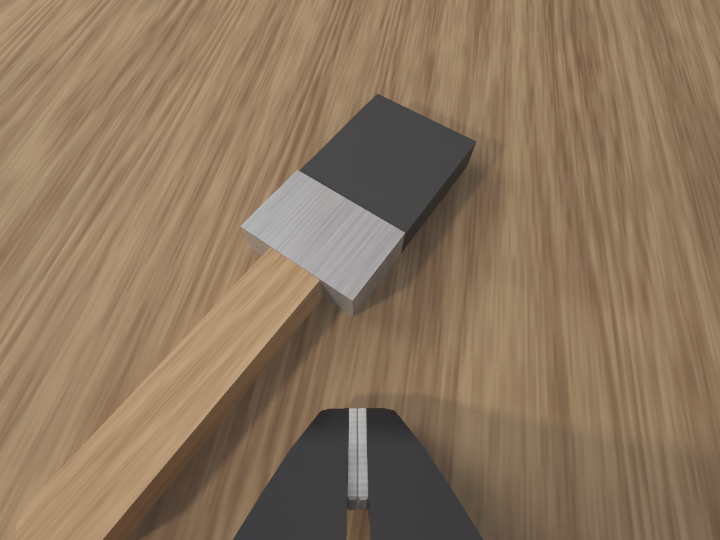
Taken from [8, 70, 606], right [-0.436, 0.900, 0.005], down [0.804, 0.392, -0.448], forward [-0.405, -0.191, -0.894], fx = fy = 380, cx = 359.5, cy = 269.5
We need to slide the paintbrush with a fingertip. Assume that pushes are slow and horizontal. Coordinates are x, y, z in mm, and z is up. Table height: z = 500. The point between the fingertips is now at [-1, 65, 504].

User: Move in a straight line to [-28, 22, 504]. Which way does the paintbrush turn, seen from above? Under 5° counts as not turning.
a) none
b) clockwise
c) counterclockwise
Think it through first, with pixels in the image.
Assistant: The push goes from [357, 413] to [269, 263].
In the image, it goes mostly up.
The center of mass is at [309, 258].
The push's line passes left of the center of mass.
Pushing up, left of the center of mass, turns it clockwise.
Answer: b

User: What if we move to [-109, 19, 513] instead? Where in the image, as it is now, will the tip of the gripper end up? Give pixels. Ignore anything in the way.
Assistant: [372, 73]
